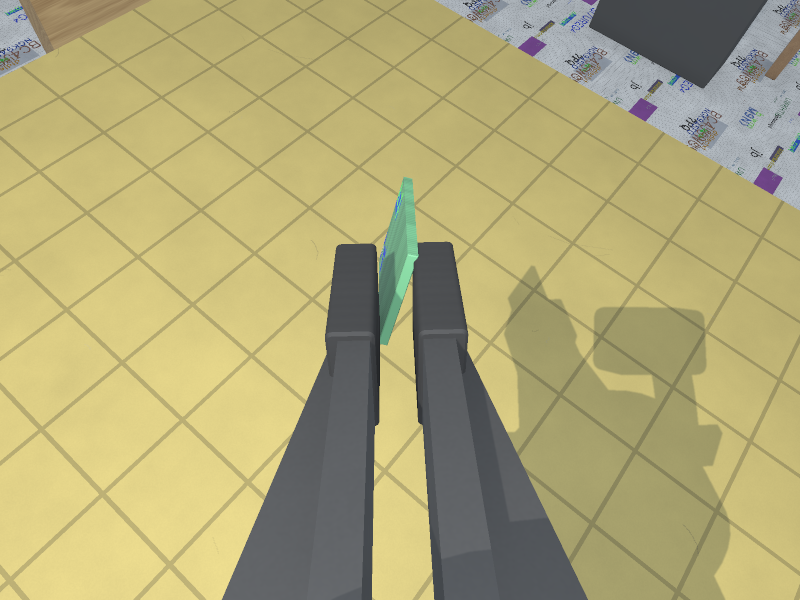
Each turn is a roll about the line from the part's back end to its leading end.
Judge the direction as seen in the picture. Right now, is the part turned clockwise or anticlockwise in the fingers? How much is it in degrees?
Clockwise, 16 degrees
